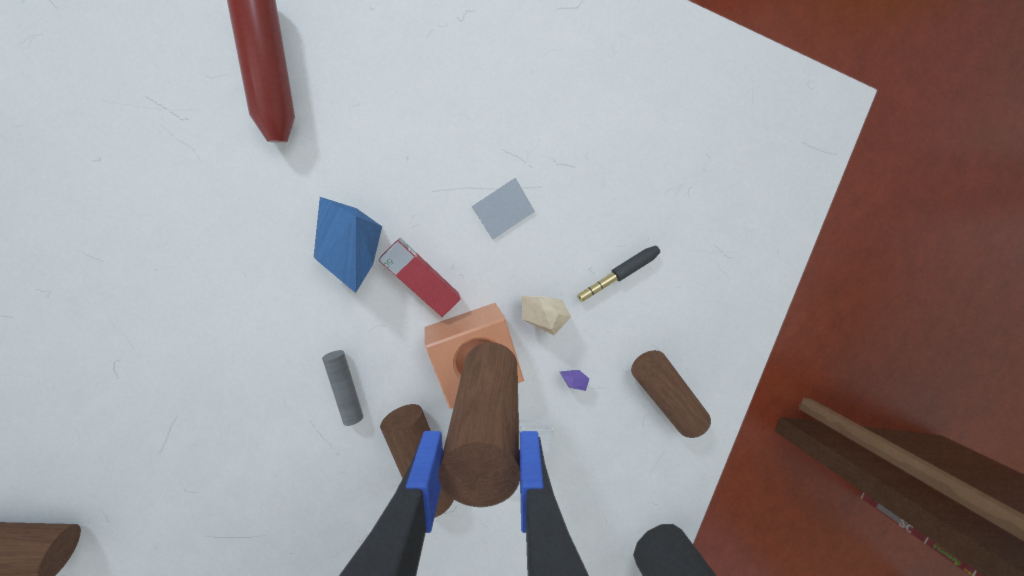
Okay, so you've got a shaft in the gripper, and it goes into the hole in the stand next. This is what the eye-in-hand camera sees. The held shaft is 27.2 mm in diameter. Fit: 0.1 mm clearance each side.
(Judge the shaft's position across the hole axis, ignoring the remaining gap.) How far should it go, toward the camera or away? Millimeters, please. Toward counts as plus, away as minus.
-10.1 mm
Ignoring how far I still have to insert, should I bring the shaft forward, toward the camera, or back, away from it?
I should bring it back.
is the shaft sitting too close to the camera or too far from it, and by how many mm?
too close to the camera, 10.1 mm
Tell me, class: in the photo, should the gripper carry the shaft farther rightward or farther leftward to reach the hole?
It should carry it farther leftward.
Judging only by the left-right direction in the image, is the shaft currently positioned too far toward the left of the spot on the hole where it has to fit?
No
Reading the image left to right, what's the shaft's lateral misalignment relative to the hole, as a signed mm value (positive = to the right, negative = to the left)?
+5.0 mm
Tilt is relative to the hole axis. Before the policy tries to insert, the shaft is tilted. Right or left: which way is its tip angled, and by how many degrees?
Right, 13 degrees
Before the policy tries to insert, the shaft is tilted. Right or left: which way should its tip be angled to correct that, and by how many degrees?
Left, 13 degrees
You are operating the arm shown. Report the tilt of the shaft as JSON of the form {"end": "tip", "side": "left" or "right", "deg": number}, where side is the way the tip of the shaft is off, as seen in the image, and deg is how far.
{"end": "tip", "side": "right", "deg": 13}
